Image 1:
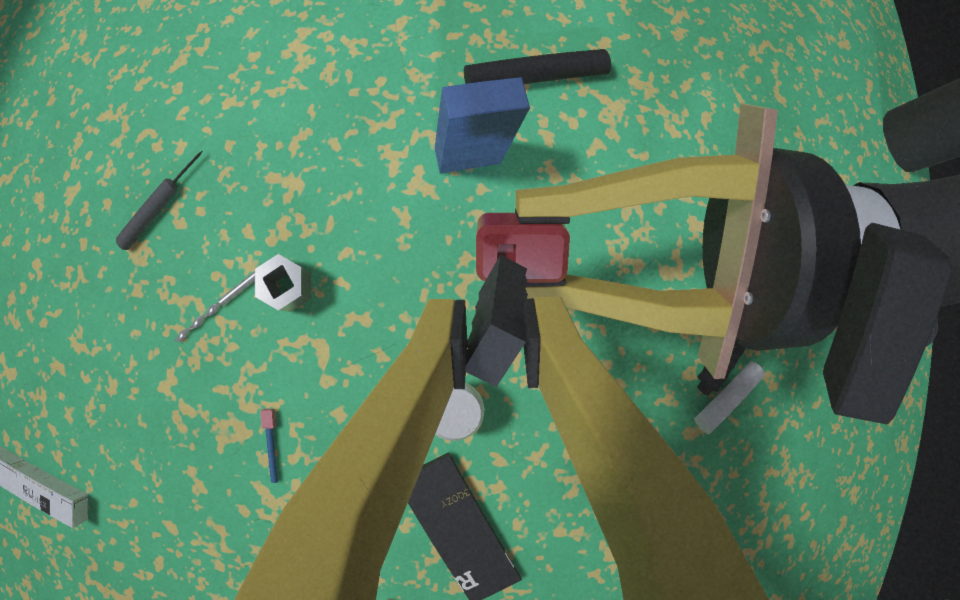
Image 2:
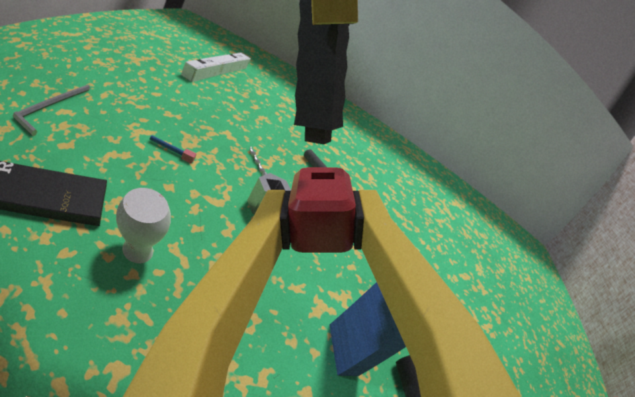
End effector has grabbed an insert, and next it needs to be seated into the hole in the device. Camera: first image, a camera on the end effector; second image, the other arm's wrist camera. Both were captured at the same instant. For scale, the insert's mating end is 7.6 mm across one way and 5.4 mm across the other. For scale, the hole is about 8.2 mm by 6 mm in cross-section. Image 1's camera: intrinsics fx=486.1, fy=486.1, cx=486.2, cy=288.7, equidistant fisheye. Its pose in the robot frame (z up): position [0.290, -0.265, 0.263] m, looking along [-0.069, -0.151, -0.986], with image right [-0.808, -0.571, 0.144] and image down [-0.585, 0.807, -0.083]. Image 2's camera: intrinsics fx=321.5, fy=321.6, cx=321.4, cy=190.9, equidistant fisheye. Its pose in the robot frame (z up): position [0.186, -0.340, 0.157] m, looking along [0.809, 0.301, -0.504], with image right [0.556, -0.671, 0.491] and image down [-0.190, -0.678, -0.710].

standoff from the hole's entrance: 12.1 mm
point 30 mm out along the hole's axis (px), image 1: (510, 294)
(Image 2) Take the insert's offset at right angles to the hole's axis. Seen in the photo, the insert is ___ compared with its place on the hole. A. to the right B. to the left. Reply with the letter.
B
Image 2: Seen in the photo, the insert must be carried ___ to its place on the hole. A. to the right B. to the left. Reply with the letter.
A
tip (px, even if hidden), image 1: (503, 274)
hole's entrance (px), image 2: (322, 175)
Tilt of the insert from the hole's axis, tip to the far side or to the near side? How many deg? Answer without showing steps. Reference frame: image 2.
near side, 4 deg
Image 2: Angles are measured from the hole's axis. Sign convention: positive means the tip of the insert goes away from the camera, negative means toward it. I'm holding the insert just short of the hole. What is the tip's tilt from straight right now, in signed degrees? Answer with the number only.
-4
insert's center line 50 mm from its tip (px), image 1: (494, 353)
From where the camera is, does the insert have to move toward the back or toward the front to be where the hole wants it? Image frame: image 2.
front
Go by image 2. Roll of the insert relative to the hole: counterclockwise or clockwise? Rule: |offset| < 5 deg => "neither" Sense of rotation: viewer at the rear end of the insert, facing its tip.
clockwise
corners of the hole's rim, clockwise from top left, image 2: (311, 172), (334, 172), (334, 179), (310, 179)
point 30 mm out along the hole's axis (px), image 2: (322, 90)
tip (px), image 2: (317, 141)
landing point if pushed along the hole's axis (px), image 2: (318, 174)
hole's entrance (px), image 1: (506, 255)
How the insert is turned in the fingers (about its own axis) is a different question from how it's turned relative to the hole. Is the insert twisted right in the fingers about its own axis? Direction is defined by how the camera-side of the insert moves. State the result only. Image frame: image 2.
no
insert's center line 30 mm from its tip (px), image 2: (322, 53)
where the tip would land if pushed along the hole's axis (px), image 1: (502, 260)
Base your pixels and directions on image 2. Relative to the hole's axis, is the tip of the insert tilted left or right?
left
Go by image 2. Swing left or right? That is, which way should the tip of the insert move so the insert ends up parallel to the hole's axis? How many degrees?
right, 3 deg
